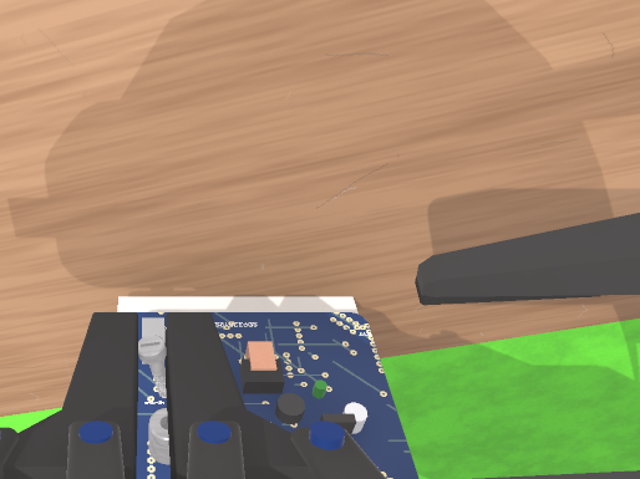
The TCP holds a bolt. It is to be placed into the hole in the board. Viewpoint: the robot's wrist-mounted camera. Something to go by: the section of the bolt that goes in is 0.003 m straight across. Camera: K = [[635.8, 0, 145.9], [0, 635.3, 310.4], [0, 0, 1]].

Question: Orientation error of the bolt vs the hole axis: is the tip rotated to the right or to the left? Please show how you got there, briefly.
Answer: Tip at x=165, y=392
10 mm back along its center line: x=156, y=364
If it were straight, that would be at x=166, y=363
The difference has a component of 9.9 px to the left
At about 4.85 px/mm, that's 9.9 / 4.85 = 2.0 mm
Its rear end leans asin(2.0 / 10) = 12° that way, so its tip points to the right
Answer: Right

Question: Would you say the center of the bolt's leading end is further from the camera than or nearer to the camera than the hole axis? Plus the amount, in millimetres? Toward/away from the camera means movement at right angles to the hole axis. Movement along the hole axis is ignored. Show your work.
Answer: Tip at x=165, y=392, hole at x=168, y=422
Gap along the axis ≈ 7.8 mm
Pushed straight in, it lands at x=164, y=413
Its miss has a component of 9.4 px further from the camera
Scale that way ≈ 3.73 px/mm
Offset = 9.4 / 3.73 = 2.5 mm
Answer: 2.5 mm further

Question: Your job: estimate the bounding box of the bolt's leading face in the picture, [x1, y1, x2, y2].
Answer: [158, 386, 172, 398]

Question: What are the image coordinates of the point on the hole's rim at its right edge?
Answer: x=176, y=423

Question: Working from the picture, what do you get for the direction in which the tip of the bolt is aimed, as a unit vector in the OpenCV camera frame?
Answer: [0.21, 0.67, 0.72]

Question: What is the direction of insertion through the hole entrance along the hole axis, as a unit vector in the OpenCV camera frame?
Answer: [0.00, 0.69, 0.73]

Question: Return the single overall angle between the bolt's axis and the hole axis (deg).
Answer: 12
